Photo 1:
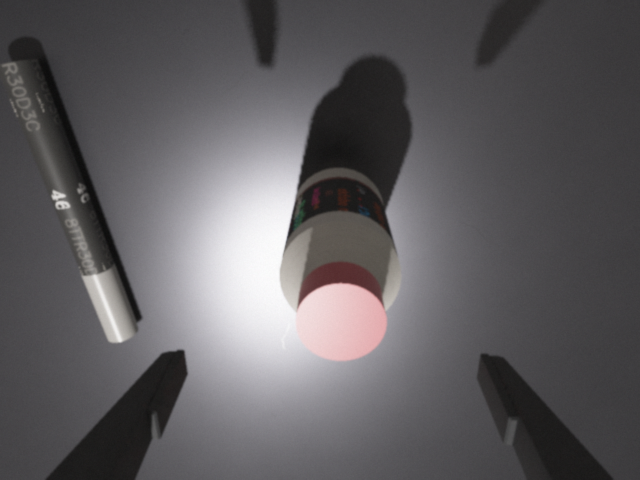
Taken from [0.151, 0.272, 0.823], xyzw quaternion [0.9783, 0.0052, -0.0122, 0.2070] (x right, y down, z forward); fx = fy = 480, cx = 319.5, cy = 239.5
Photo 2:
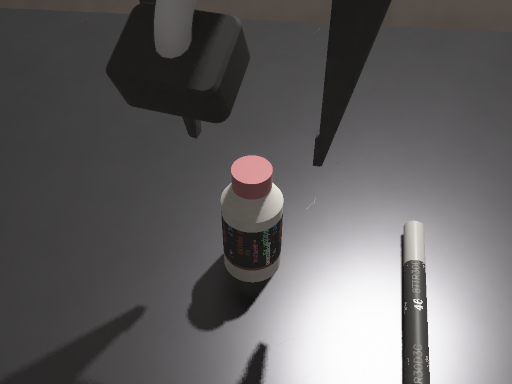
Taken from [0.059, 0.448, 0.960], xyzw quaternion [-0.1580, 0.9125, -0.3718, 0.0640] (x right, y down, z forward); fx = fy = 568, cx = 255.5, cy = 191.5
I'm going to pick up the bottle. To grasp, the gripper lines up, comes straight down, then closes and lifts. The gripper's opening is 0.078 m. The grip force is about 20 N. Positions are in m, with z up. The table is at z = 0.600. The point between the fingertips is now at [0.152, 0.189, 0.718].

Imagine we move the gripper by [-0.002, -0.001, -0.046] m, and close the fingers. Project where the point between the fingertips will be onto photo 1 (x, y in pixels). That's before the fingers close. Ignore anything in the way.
[325, 281]

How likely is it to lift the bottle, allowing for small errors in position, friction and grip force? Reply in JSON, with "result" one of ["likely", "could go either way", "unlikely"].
{"result": "likely"}

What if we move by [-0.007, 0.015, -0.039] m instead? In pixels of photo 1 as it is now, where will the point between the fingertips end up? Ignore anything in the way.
[312, 249]

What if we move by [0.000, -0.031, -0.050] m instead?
[330, 346]

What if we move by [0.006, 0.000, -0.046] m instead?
[348, 280]

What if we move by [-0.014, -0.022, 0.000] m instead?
[282, 425]
